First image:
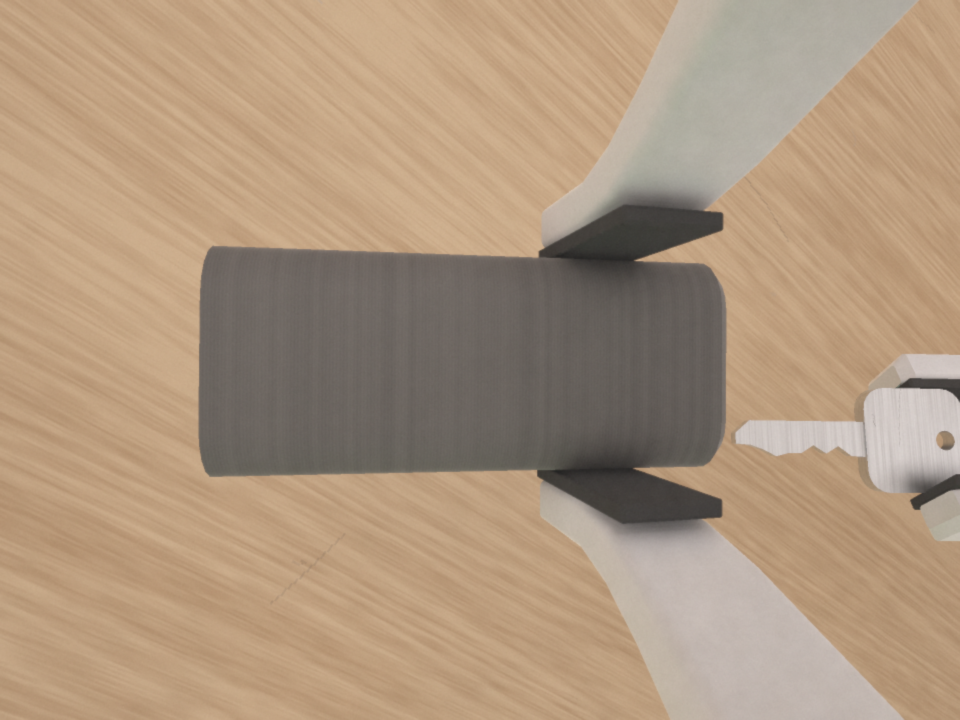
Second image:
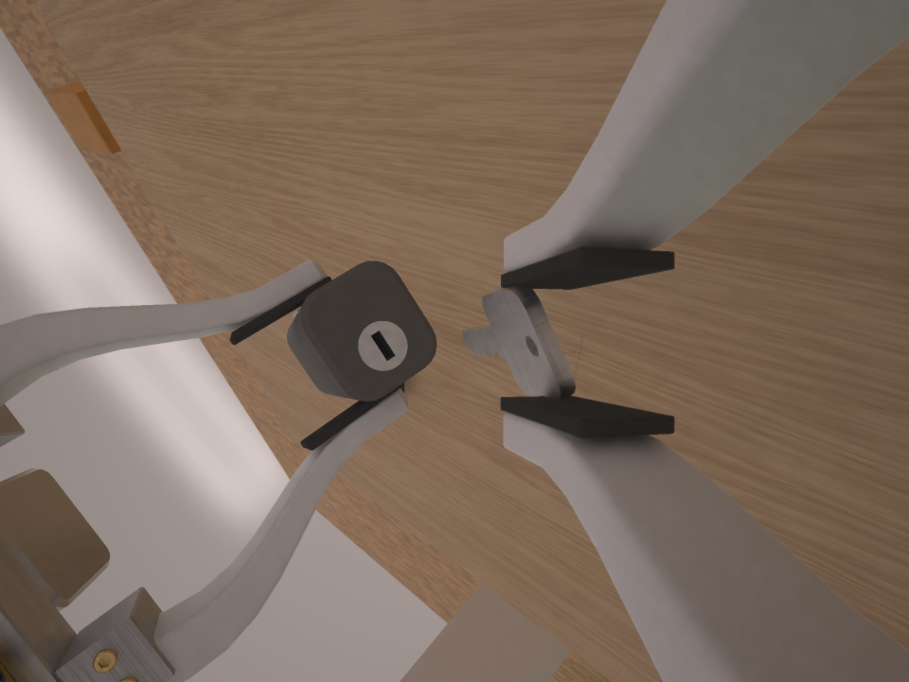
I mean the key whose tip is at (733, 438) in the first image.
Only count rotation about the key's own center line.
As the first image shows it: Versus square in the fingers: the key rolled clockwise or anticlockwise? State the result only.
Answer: clockwise
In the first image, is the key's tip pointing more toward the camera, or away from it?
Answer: toward
